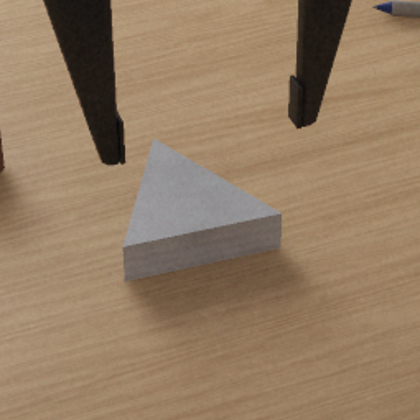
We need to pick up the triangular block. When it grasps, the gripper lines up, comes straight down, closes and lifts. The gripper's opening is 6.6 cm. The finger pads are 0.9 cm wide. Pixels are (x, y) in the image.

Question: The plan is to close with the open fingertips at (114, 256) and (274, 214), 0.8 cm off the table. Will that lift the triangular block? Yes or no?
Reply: Yes
